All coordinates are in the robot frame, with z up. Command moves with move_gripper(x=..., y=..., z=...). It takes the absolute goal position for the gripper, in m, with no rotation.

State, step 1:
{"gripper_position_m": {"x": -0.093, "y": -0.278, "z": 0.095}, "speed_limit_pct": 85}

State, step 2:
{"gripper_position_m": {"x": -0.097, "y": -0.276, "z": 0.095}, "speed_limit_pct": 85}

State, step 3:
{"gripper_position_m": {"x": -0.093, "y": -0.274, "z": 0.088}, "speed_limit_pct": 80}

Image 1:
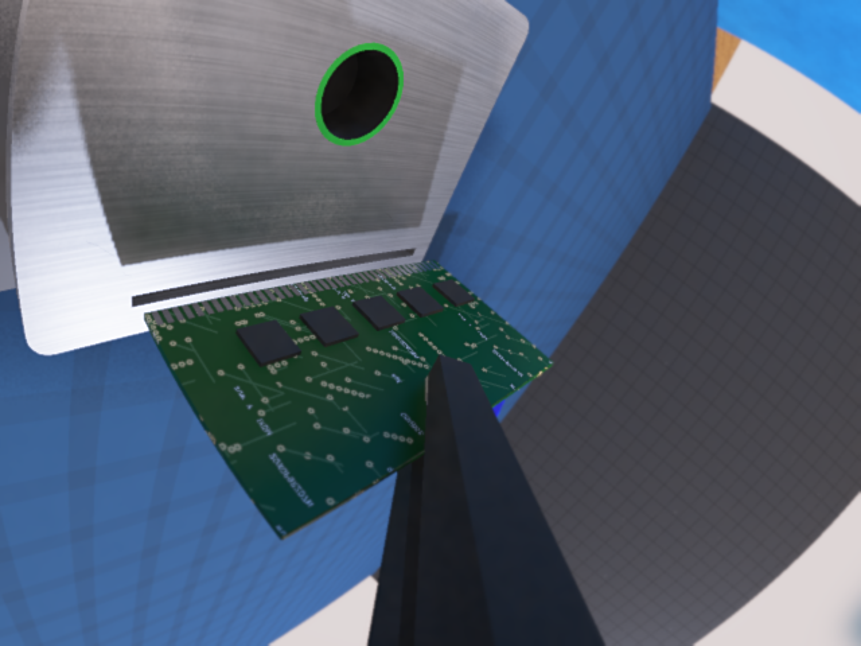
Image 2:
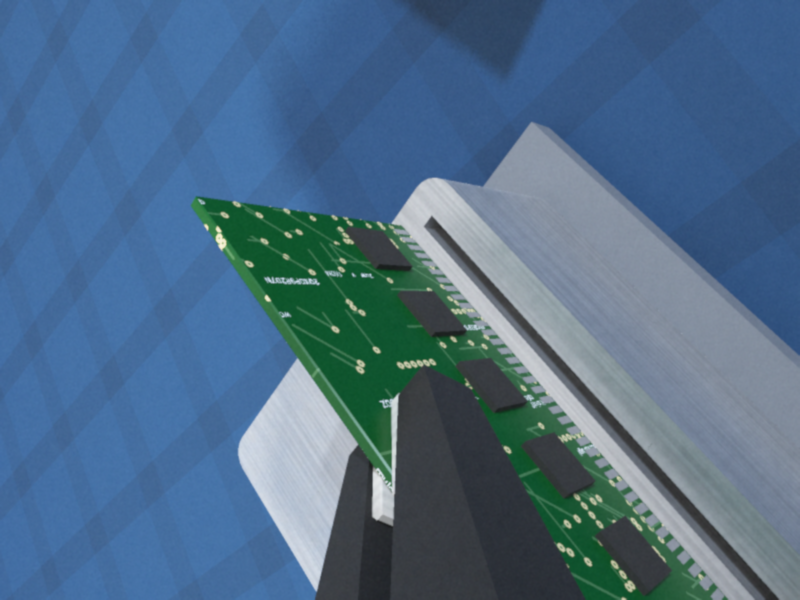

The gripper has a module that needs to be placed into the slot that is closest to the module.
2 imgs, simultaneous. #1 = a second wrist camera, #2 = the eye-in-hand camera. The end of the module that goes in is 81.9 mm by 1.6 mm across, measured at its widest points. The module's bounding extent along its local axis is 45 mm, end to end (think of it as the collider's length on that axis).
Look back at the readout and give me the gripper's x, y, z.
{"x": -0.093, "y": -0.274, "z": 0.088}
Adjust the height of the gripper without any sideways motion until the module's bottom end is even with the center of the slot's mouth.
move_gripper(x=-0.093, y=-0.274, z=0.081)
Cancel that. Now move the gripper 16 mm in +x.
move_gripper(x=-0.077, y=-0.274, z=0.088)
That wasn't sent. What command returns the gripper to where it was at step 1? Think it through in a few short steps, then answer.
Now at {"x": -0.093, "y": -0.274, "z": 0.088}
Move by {"x": 0.000, "y": -0.004, "z": 0.007}
x: -0.093 + 0.000 = -0.093
y: -0.274 - 0.004 = -0.278
z: 0.088 + 0.007 = 0.095
So: move_gripper(x=-0.093, y=-0.278, z=0.095)
